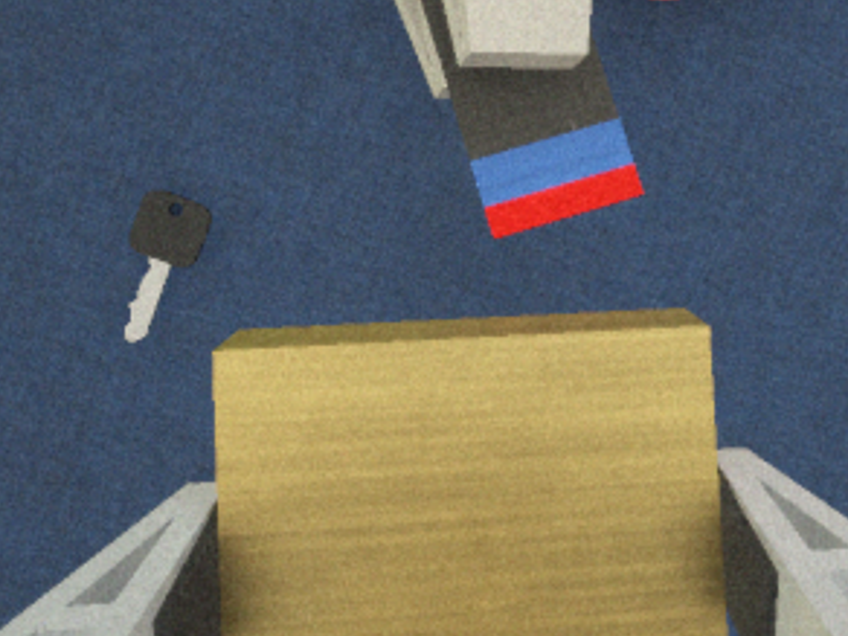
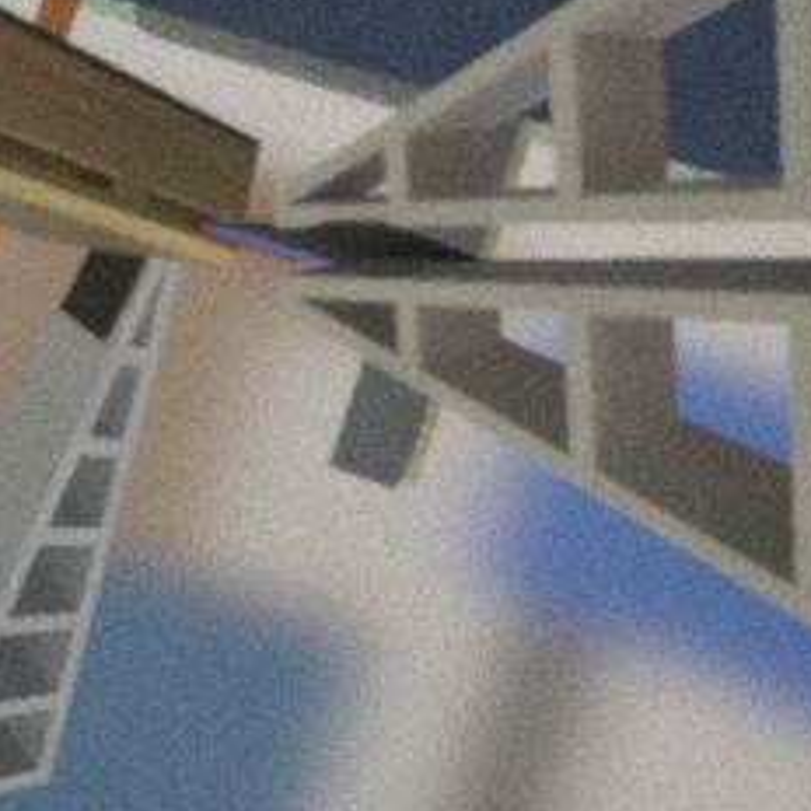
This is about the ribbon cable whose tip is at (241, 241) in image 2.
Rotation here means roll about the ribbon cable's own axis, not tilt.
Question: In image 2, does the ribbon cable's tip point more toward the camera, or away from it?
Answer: away
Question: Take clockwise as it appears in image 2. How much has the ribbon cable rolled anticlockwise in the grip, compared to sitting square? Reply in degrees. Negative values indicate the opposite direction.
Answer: -21
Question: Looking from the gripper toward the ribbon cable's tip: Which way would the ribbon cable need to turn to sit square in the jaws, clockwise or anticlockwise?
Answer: anticlockwise
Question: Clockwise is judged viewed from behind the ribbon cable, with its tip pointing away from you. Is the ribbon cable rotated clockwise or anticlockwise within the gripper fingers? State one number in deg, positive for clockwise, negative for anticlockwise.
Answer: 21
